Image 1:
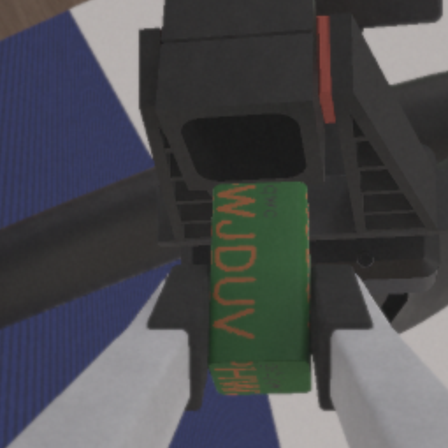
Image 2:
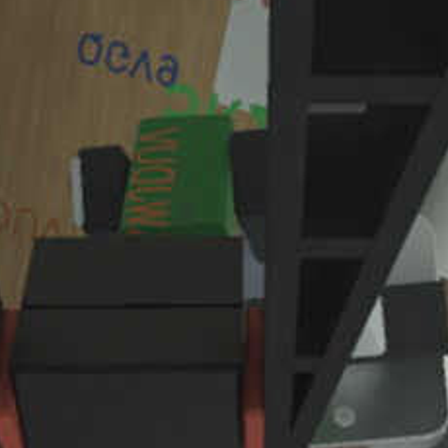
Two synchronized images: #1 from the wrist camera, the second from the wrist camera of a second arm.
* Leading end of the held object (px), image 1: (262, 206)
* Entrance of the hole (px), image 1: (245, 149)
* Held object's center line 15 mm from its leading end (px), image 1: (262, 290)
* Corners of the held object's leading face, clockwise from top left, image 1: (211, 183), (306, 180), (309, 227), (222, 230)
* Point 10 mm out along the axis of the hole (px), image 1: (243, 201)
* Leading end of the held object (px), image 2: (178, 271)
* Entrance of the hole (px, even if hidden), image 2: (145, 316)
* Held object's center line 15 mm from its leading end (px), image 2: (184, 209)
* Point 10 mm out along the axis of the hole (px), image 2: (150, 269)
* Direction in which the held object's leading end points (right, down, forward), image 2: [-0.01, 0.67, -0.74]
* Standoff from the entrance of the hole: 12.5 mm
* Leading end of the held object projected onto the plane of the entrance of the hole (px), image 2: (174, 330)
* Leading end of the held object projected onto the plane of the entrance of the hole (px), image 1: (264, 140)
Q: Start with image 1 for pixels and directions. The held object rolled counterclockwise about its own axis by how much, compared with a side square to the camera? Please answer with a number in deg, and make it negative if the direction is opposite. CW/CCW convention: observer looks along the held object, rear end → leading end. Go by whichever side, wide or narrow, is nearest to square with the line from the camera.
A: +5
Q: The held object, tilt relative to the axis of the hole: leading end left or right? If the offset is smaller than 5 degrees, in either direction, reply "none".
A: none
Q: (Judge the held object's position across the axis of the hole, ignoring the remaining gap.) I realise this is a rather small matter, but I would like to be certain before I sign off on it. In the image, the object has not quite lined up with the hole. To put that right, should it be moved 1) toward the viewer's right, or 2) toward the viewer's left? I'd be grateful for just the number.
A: 2
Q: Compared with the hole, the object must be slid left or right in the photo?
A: Left
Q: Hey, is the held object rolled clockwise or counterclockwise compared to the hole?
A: Clockwise
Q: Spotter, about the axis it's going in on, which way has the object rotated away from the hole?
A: Clockwise
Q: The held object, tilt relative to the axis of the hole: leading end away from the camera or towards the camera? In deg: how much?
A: 1 degree away
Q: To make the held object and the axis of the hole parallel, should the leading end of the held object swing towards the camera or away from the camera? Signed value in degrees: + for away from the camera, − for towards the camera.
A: -1
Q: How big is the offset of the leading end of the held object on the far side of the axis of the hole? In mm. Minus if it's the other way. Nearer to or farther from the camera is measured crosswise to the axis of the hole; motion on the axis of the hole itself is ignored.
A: -2.8
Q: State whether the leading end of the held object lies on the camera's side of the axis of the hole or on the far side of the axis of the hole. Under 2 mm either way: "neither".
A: Camera's side
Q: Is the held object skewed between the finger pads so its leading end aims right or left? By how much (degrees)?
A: 0 degrees
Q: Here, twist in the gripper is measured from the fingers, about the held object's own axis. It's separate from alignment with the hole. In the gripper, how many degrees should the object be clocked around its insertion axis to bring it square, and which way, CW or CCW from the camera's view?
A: 4° CW
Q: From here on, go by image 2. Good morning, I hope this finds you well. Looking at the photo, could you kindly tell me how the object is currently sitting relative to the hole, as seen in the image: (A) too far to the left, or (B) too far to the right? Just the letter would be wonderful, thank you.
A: B
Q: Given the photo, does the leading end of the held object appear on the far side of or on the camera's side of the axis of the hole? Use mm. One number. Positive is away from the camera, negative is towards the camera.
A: +1.9
